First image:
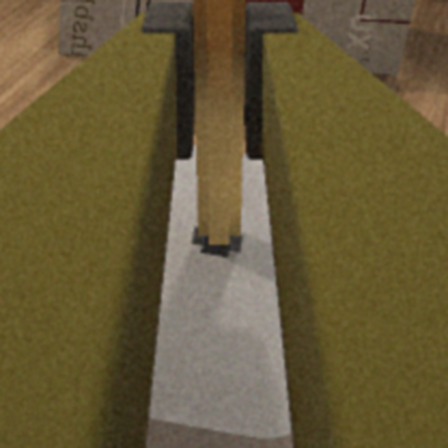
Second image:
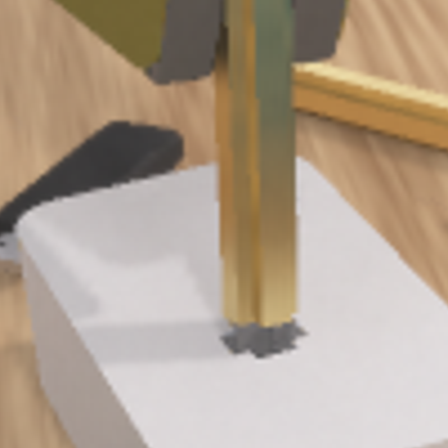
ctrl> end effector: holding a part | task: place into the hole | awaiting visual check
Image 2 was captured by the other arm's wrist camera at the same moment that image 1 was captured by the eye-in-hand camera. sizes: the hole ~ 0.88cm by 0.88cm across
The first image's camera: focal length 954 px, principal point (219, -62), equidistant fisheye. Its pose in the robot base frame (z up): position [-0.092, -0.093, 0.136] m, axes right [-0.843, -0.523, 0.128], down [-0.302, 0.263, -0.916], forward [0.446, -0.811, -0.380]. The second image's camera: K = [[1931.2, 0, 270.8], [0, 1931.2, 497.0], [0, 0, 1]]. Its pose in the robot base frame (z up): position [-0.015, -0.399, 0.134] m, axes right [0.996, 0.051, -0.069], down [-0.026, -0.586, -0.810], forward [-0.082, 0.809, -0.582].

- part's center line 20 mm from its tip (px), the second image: (255, 137)
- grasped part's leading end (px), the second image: (260, 314)
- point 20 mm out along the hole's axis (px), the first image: (232, 150)
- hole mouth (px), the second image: (263, 334)
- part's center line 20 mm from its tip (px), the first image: (219, 148)
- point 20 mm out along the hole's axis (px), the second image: (249, 172)

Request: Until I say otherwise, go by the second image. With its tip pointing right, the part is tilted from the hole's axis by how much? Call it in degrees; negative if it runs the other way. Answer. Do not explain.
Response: -3

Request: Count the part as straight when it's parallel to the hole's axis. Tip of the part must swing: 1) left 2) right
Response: 2
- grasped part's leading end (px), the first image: (219, 228)
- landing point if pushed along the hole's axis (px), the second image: (262, 334)

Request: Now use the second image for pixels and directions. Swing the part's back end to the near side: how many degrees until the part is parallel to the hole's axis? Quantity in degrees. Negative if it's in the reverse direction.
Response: 11

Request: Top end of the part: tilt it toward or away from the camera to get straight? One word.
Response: toward
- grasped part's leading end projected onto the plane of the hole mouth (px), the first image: (217, 239)
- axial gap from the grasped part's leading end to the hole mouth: 0.3 cm
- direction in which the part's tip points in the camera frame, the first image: [0.00, 0.86, 0.51]
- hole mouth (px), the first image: (217, 239)

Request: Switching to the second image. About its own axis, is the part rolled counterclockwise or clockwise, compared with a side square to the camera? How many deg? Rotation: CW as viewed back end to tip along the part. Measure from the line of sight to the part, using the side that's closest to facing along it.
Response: Can't tell exactly from this view: somewhere between 12° counterclockwise and 42° counterclockwise. A closer look or another angle would help.

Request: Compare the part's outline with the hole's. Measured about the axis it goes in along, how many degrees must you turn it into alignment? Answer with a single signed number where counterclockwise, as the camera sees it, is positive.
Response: -8 degrees

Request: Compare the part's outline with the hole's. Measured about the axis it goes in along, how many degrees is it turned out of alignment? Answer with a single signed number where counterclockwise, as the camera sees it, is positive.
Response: +8 degrees

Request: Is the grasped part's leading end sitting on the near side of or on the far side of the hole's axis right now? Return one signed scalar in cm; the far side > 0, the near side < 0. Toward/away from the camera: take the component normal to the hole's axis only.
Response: 0.0

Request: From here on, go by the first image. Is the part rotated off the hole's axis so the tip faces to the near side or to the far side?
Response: far side
